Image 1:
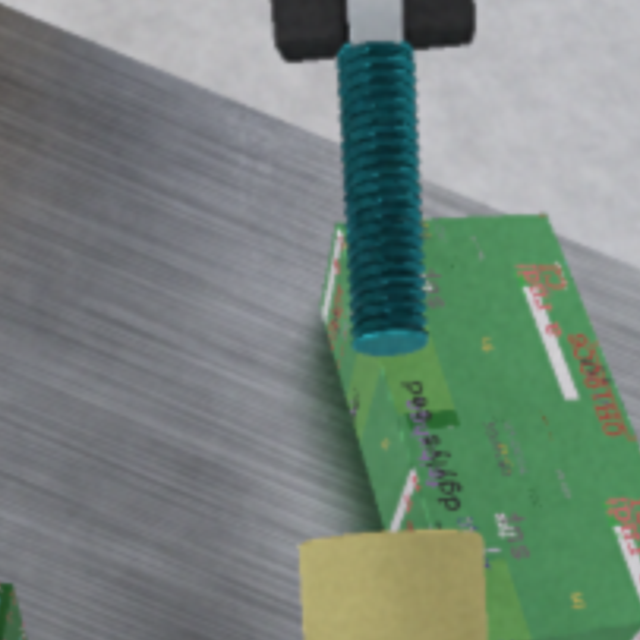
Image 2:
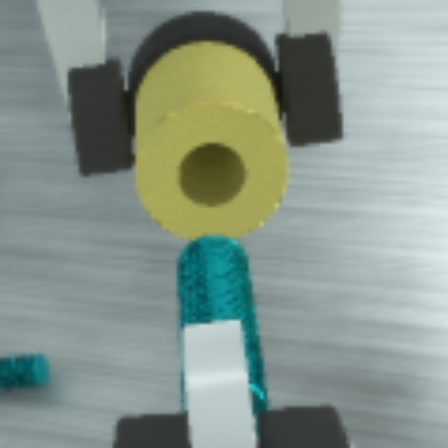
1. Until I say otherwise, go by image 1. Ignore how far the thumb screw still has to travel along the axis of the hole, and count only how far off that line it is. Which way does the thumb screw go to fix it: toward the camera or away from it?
Toward the camera, 2.1 mm.

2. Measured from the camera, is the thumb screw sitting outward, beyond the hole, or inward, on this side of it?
Outward

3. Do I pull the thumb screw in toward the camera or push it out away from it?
Pull it in toward the camera, 2.1 mm.

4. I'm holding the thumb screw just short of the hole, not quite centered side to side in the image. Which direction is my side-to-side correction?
Leftward.

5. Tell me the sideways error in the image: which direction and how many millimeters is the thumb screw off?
Right, 1.1 mm

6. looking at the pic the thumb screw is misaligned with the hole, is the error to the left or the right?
to the right
